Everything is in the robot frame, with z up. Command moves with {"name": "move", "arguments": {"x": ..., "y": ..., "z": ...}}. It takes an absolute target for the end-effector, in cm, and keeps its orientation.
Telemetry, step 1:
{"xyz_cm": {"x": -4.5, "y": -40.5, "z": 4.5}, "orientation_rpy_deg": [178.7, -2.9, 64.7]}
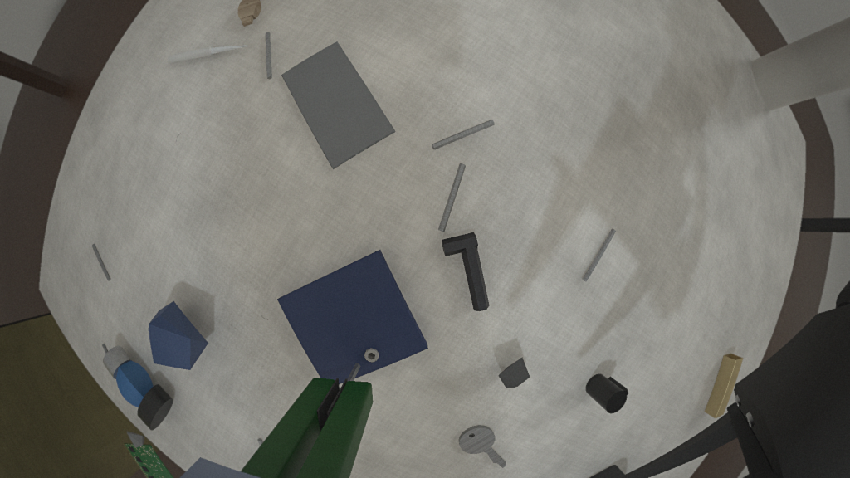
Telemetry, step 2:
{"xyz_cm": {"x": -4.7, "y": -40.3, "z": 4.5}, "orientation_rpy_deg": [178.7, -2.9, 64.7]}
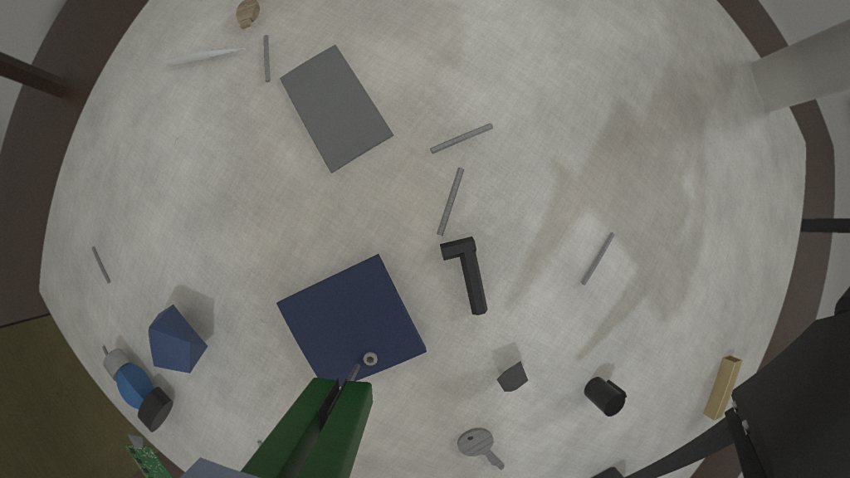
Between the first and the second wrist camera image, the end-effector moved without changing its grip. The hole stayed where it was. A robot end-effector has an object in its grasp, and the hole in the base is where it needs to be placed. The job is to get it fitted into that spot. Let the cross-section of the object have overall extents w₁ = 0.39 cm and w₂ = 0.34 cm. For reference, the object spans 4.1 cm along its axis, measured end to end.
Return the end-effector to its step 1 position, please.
{"name": "move", "arguments": {"x": -4.5, "y": -40.5, "z": 4.5}}

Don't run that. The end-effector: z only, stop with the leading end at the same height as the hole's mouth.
{"name": "move", "arguments": {"x": -4.7, "y": -40.3, "z": 4.5}}

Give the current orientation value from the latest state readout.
[178.7, -2.9, 64.7]
